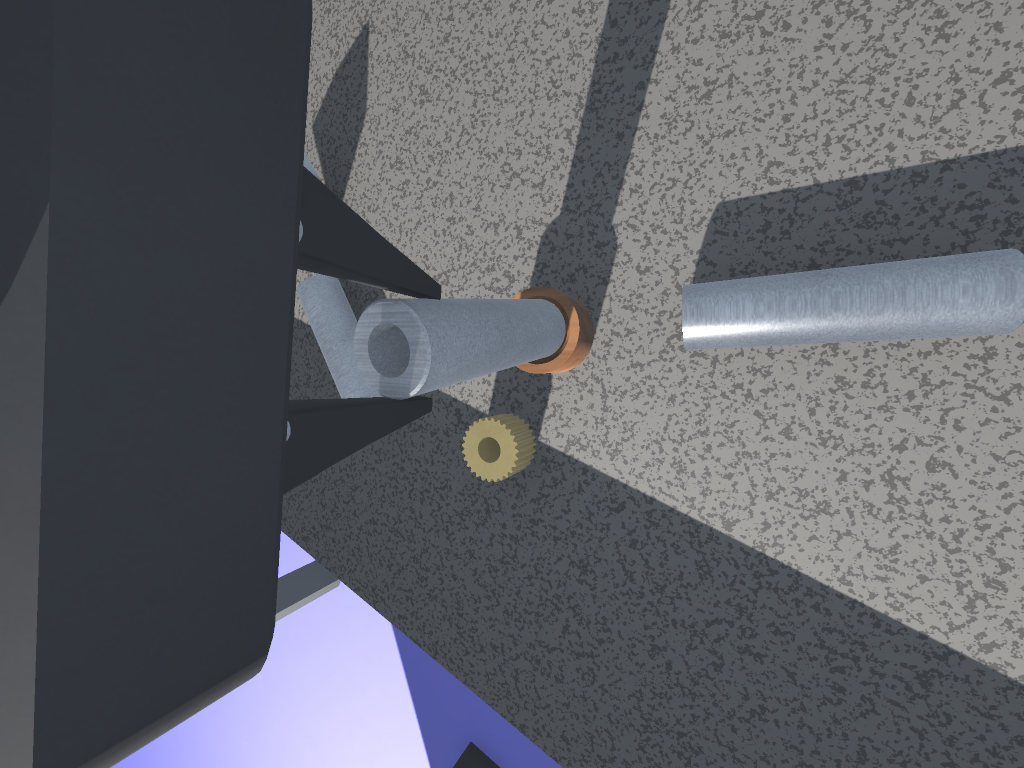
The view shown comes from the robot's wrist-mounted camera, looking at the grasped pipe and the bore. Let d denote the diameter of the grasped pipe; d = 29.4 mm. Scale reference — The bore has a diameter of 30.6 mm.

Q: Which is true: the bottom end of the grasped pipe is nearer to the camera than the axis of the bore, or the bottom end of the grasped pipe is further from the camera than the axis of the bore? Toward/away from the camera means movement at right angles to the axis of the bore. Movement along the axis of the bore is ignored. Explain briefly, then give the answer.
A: Tip at (537, 328), bore at (537, 330)
Gap along the axis ≈ 2.1 mm
Pushed straight in, it lands at (539, 329)
Its miss has a component of 1.8 px nearer to the camera
Scale that way ≈ 1.81 px/mm
Offset = 1.8 / 1.81 = 1.0 mm
Answer: Nearer

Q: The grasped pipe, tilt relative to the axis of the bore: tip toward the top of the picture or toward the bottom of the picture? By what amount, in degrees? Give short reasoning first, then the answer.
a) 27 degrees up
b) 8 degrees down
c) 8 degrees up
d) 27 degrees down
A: Tip at (537, 328)
50 mm back along its center line: (486, 336)
If it were straight, that would be at (488, 319)
The difference has a component of 17.1 px toward the bottom of the picture
At about 2.53 px/mm, that's 17.1 / 2.53 = 6.8 mm
Its back end leans asin(6.8 / 50) = 8° that way, so its tip points toward the top of the picture
Answer: c
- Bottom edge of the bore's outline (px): (531, 359)
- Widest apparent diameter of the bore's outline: 61 px
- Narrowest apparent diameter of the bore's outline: 55 px
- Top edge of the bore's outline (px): (543, 300)
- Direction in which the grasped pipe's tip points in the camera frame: [0.46, -0.17, 0.87]
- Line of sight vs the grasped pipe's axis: 24 degrees
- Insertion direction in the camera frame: [0.45, -0.04, 0.89]
